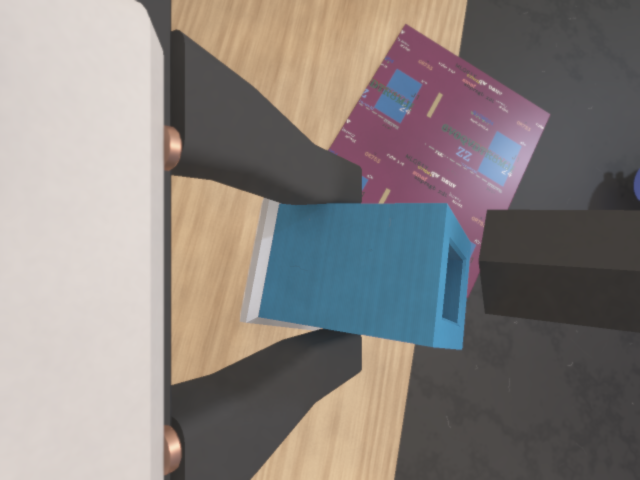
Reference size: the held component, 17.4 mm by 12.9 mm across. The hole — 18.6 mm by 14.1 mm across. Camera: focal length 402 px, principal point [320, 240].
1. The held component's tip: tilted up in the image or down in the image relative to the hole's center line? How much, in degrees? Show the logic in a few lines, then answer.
Tip at [485, 263]
20 mm back along its center line: [607, 271]
If it were straight, that would be at [607, 271]
The difference has a component of 0.0 px up in the image
At about 5.67 px/mm, that's 0.0 / 5.67 = 0.0 mm
Its tail end leans asin(0.0 / 20) = 0° that way
So: 0 degrees
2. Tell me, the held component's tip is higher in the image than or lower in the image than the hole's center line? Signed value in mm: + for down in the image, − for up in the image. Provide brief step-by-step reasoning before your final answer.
Tip at [485, 263], hole at [455, 285]
Gap along the axis ≈ 5.3 mm
Pushed straight in, it lands at [458, 261]
Its miss has a component of 24.5 px up in the image
Scale that way ≈ 4.89 px/mm
Offset = 24.5 / 4.89 = 5.0 mm
So: -5.0
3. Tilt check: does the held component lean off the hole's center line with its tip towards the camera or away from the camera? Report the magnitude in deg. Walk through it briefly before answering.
If it were straight, the held component would be seen about 83° from end-on
It's seen about 83° from end-on
Its tail end leans 83 - 83 = 0°
So: 0 degrees
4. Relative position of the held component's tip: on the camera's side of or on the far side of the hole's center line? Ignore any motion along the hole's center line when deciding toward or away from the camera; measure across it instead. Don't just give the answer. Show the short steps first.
Tip at [485, 263], hole at [455, 285]
Gap along the axis ≈ 5.3 mm
Pushed straight in, it lands at [458, 261]
Its miss has a component of 1.6 px away from the camera
Scale that way ≈ 0.92 px/mm
Offset = 1.6 / 0.92 = 1.7 mm
So: Far side
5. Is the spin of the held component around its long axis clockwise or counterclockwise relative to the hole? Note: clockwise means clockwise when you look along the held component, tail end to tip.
Clockwise
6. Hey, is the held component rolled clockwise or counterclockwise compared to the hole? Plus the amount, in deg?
27 degrees clockwise
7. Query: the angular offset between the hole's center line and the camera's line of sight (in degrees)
80
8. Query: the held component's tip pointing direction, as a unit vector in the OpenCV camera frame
[-0.87, -0.04, 0.49]
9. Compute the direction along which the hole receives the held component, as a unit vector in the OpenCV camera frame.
[-0.87, -0.04, 0.49]
